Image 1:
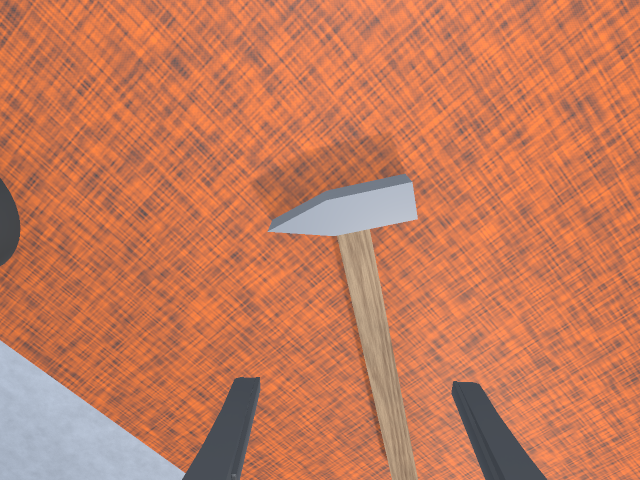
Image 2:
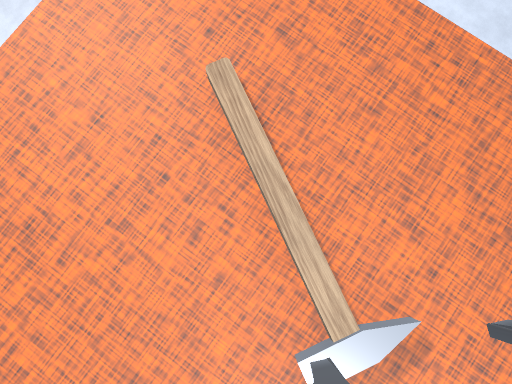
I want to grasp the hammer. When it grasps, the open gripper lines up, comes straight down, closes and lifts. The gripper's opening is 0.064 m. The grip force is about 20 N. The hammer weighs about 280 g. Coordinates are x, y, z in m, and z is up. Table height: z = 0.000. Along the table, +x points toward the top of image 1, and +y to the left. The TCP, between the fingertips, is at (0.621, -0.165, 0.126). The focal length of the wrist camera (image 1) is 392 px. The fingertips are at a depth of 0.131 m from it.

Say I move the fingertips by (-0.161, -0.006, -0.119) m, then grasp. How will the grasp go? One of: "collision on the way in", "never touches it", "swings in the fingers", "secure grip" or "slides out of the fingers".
collision on the way in

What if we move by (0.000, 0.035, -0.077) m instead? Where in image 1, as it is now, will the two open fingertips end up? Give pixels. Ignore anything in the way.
(217, 277) and (340, 279)

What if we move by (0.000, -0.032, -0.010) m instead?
(355, 364) and (535, 368)

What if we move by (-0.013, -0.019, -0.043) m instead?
(319, 338) and (463, 341)

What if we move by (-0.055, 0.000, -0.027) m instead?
(277, 437) and (419, 441)

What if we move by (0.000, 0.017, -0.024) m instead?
(229, 338) and (391, 341)

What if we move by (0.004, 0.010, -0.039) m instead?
(252, 311) and (403, 314)

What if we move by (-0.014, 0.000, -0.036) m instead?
(274, 350) and (422, 353)

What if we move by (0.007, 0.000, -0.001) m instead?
(259, 363) and (453, 367)
